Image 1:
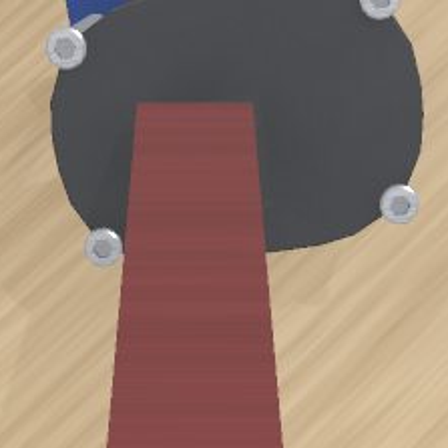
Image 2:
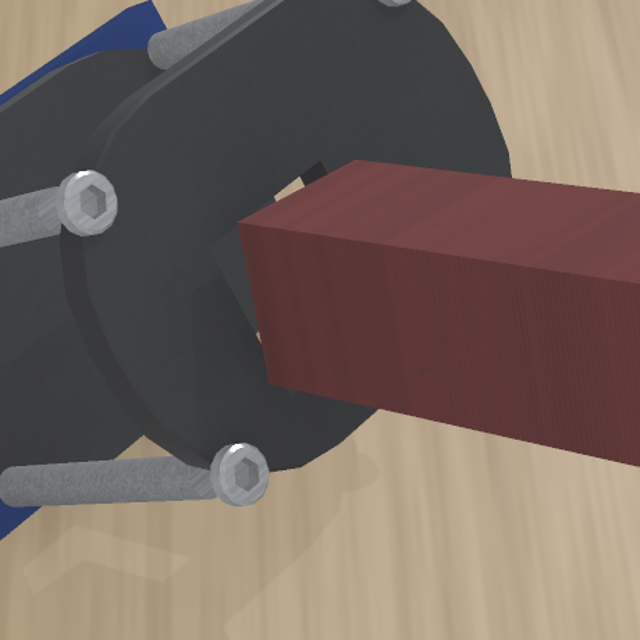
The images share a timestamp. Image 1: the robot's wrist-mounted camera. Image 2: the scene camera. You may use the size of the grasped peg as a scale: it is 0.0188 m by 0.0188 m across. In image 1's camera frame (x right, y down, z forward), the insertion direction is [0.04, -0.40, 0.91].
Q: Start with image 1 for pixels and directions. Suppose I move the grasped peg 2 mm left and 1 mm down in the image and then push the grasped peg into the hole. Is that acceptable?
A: No. That move goes the wrong way. Tilt the grasped peg's rear end 2 degrees left and 15 degrees up in the image, pivoting on its leading end. Turn it 9 degrees counterclockwise, as seen from its rear end. Move the grasped peg 2 mm right and 1 mm down in the image. Then push it straight in.
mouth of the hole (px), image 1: (210, 159)
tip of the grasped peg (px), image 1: (194, 156)
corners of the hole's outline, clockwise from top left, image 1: (146, 110), (258, 93), (273, 206), (164, 222)
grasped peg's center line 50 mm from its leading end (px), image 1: (194, 313)
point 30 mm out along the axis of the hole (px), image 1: (204, 193)
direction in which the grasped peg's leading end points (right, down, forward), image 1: [0.00, -0.63, 0.78]
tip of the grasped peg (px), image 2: (312, 271)
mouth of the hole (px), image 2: (305, 277)
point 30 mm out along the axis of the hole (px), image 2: (495, 245)
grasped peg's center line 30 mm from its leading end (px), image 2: (535, 308)
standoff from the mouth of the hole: 5 mm
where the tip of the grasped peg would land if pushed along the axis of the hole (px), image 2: (285, 275)
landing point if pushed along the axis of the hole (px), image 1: (195, 151)
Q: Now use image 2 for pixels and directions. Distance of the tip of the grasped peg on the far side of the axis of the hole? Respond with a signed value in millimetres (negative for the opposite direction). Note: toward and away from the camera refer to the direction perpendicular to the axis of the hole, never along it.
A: -3
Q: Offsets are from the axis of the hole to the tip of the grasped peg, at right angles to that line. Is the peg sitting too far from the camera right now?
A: No
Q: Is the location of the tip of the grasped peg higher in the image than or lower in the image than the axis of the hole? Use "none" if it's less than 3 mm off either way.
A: none
